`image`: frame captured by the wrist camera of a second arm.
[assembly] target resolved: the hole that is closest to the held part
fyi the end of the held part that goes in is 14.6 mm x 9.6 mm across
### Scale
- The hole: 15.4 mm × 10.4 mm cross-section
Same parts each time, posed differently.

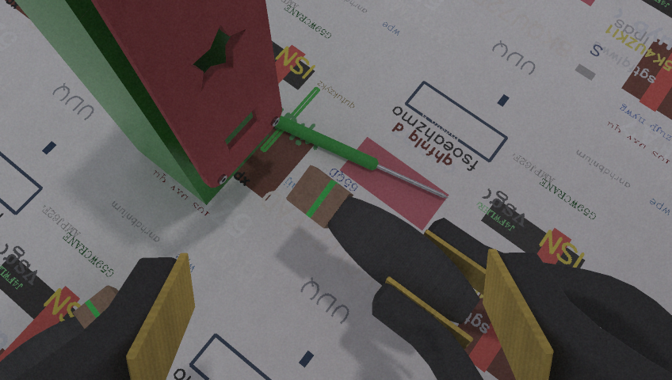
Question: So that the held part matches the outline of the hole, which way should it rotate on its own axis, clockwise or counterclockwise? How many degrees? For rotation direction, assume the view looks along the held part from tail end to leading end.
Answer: 19° clockwise
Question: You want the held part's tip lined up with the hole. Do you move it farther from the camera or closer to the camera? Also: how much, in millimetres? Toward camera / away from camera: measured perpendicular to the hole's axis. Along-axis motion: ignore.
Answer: 1.6 mm closer
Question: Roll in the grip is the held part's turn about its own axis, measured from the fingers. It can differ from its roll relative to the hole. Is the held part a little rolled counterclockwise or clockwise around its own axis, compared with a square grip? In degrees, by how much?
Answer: 31° counterclockwise
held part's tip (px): (301, 182)
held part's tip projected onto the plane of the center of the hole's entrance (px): (240, 136)

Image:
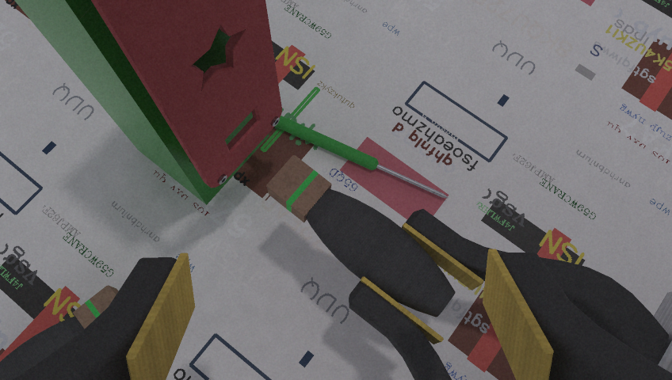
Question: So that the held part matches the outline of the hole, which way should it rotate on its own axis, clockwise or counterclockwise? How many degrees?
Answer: 0°
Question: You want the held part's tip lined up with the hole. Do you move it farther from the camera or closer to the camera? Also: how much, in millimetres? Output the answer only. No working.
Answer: 0.4 mm farther
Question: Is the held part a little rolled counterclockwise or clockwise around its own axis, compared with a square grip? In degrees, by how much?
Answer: 0°
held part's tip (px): (280, 174)
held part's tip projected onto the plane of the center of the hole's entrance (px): (235, 139)

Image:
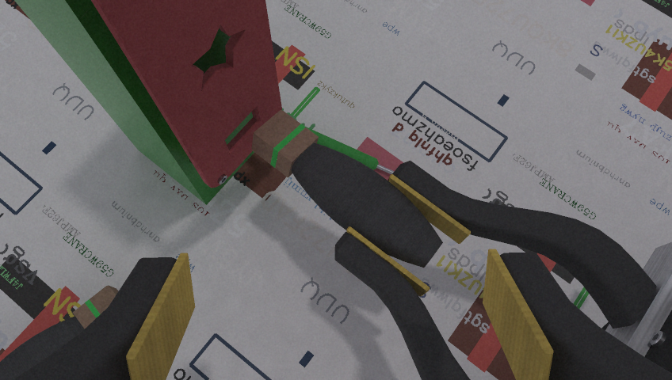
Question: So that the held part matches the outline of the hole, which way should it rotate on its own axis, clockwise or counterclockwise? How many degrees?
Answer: 17° counterclockwise
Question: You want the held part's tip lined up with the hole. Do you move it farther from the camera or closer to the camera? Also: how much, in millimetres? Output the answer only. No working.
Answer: 3.4 mm farther
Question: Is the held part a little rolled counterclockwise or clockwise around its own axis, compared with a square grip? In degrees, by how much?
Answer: 17° clockwise
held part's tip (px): (265, 129)
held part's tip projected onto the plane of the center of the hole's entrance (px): (249, 116)

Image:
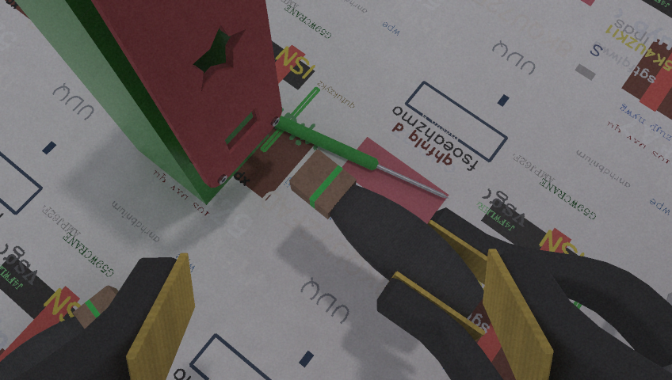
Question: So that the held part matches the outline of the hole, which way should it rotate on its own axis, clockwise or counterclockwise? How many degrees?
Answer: 2° clockwise
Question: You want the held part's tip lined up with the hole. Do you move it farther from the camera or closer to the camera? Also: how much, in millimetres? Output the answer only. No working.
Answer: 5.5 mm farther
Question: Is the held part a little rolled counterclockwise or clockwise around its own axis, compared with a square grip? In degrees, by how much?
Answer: 18° counterclockwise
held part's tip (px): (303, 169)
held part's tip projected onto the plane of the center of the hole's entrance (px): (241, 122)

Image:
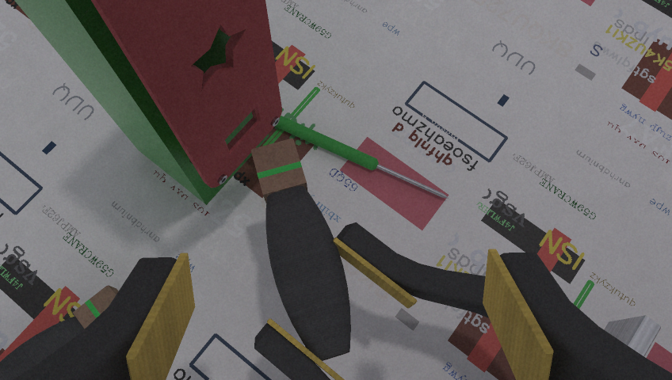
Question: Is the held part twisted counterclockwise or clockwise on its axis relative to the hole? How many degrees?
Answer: 0°
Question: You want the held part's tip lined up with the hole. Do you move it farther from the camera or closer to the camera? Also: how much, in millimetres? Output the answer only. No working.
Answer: 5.1 mm farther
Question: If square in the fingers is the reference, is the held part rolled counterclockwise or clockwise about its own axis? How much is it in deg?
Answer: 1° clockwise
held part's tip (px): (273, 149)
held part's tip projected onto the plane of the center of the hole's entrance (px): (240, 124)

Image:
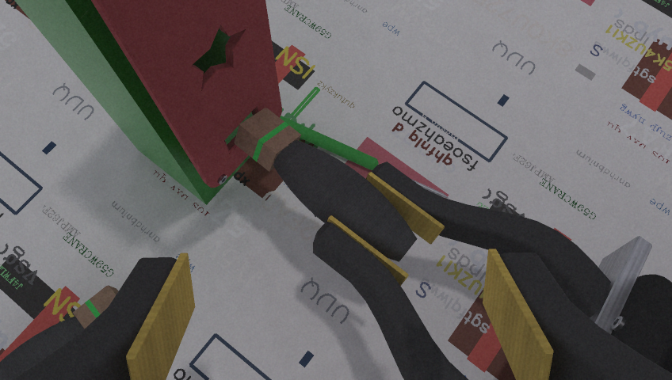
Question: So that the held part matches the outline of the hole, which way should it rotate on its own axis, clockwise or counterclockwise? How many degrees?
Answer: 28° counterclockwise
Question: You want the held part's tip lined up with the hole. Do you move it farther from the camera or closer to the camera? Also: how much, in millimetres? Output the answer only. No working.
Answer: 0.9 mm closer
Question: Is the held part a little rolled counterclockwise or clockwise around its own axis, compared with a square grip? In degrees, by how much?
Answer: 14° clockwise
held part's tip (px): (249, 124)
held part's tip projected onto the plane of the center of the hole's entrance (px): (249, 124)
